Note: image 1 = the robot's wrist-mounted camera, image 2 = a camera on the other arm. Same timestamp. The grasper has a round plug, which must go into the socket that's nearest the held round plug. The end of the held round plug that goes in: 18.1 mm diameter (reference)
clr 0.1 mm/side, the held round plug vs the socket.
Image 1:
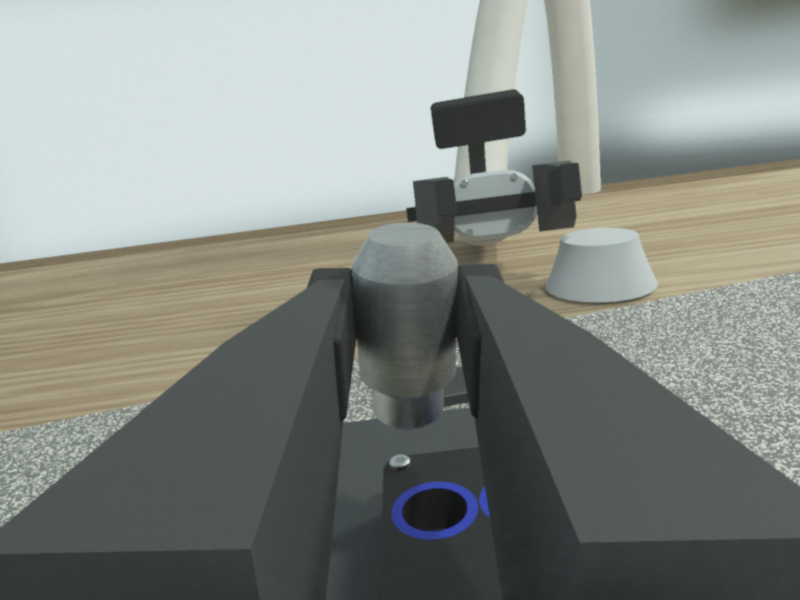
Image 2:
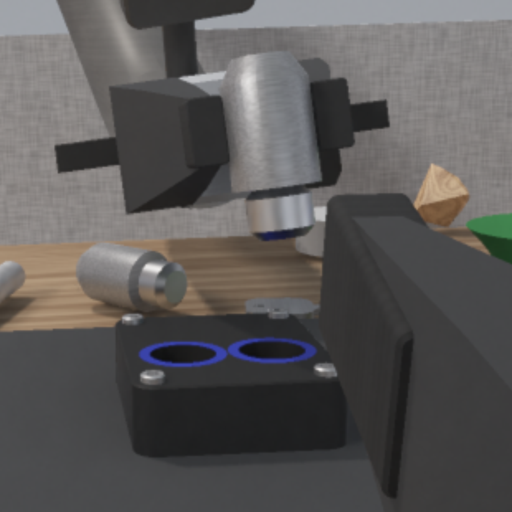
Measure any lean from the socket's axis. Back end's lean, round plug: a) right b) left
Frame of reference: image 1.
a

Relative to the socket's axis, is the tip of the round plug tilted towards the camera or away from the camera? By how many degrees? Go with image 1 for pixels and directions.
away, 8°

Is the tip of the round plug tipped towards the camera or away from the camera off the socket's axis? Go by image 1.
away

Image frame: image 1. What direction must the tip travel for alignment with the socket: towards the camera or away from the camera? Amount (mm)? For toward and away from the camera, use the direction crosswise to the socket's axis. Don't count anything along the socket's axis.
away, 1.9 mm

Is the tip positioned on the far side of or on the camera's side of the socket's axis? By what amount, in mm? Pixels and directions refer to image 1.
camera's side, 1.9 mm
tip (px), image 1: [408, 414]
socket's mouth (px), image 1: [434, 508]
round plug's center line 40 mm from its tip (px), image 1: [404, 272]
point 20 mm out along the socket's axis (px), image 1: [426, 445]
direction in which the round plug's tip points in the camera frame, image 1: [0.03, 0.91, 0.42]
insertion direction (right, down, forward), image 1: [0.13, 0.95, 0.29]
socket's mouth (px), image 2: [271, 350]
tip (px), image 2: [283, 237]
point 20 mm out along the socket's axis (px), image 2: [271, 278]
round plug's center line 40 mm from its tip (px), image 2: [264, 90]
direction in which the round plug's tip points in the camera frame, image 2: [0.14, 0.99, 0.06]
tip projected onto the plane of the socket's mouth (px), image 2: [283, 347]
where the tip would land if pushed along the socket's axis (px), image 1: [422, 515]
